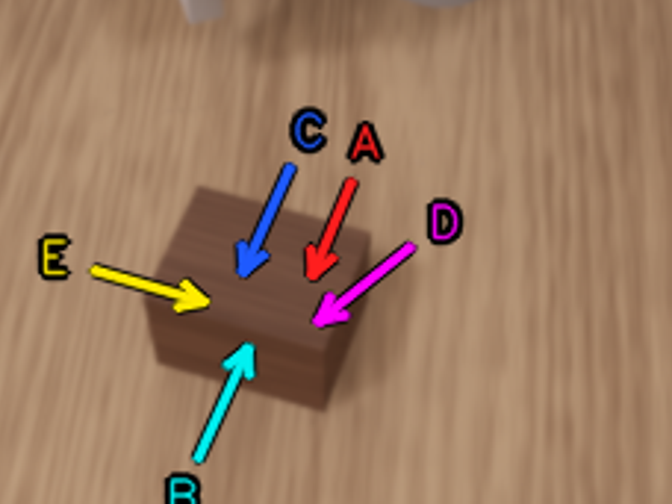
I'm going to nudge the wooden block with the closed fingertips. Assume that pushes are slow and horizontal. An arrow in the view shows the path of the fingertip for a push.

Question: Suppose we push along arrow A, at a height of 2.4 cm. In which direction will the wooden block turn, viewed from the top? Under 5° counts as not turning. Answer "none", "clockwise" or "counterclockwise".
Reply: clockwise
